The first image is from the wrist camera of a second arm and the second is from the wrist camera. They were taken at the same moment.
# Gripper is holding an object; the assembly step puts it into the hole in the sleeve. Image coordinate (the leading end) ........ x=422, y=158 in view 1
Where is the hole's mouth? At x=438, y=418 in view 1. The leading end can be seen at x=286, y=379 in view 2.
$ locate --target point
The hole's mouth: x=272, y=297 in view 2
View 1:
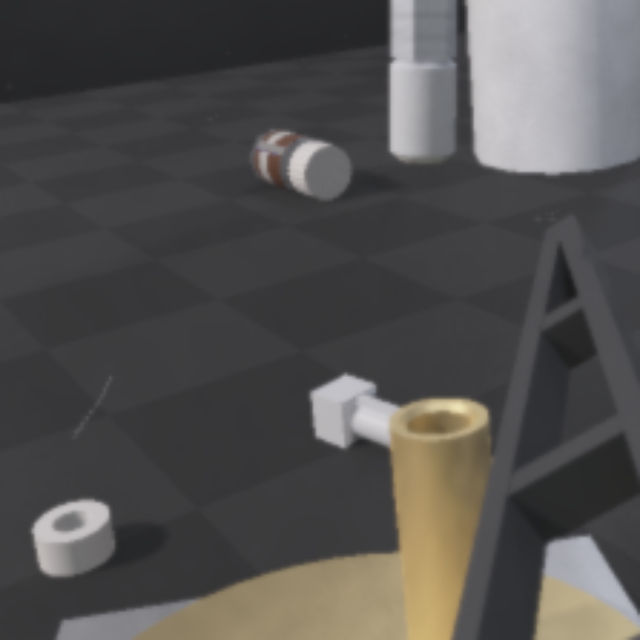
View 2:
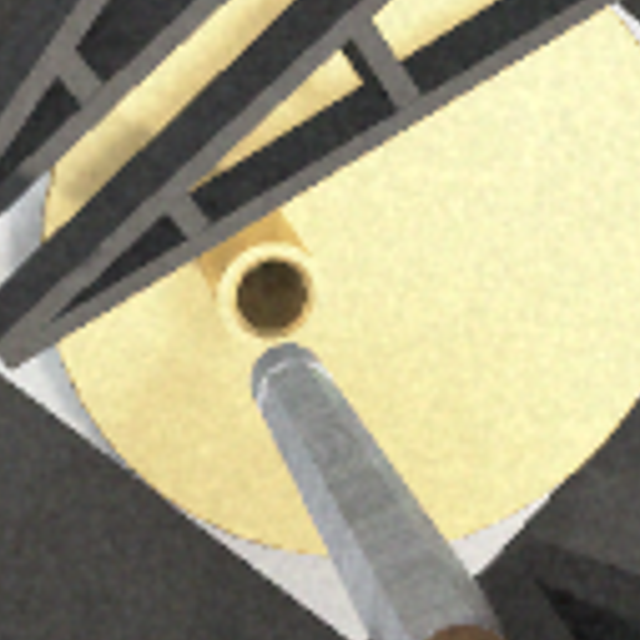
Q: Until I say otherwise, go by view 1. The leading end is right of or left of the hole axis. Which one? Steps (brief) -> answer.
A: Leading end at x=422, y=158, hole at x=438, y=418
Gap along the axis ≈ 34.0 mm
Pushed straight in, it lands at x=442, y=409
Its miss has a component of 5.2 px right
Scale that way ≈ 7.57 px/mm
Offset = 5.2 / 7.57 = 0.7 mm
=> Right

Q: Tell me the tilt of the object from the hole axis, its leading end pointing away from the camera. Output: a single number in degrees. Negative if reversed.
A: 2

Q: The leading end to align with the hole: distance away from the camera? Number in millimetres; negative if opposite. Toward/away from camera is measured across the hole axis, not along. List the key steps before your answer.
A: View 1: leading end at x=422, y=158, hole at x=438, y=418
View 2: leading end at x=286, y=379, hole at x=272, y=297
Let g be the gap along the axis, d the offset away from view 1's camera, and s the offset to the right in view 1
s ≈ 0.7 mm
In view 1 it looks 32.3 mm out along the axis: 0.92 g + 0.4 d = 32.3
In view 2 it looks -2.7 mm across the axis (right is positive): -0.97 d - 0.25 s = -2.7
Solving: g = 34.0 mm, d = 2.6 mm
=> -2.6

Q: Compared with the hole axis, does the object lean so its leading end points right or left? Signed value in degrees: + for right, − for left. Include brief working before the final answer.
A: Leading end at x=422, y=158
10 mm back along its center line: x=423, y=79
If it were straight, that would be at x=416, y=79
The difference has a component of 7.2 px right
At about 8.03 px/mm, that's 7.2 / 8.03 = 0.9 mm
Its rear end leans asin(0.9 / 10) = 5° that way, so its leading end points left
=> -5

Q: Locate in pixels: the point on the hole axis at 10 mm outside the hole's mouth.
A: x=432, y=345

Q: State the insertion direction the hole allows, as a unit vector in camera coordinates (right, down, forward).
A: [0.08, 0.98, 0.20]

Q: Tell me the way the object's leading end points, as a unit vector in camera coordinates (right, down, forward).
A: [-0.01, 0.97, 0.24]

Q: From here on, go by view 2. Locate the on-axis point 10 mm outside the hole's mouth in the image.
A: x=282, y=316

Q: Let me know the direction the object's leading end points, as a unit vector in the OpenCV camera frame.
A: [0.02, -0.26, 0.96]

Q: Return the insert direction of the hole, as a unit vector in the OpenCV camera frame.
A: [-0.01, -0.35, 0.94]

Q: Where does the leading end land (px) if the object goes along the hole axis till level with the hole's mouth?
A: x=251, y=308

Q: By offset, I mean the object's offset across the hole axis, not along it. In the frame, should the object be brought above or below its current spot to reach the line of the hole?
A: Above

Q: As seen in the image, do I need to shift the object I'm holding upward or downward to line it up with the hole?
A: upward

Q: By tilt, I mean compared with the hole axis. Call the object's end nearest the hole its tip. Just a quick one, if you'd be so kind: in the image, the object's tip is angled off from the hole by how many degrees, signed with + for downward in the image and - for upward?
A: +5°

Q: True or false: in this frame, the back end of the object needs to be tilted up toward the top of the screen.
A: False

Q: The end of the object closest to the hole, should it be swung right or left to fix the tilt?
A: It should be swung left.

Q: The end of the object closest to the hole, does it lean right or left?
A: It leans right.
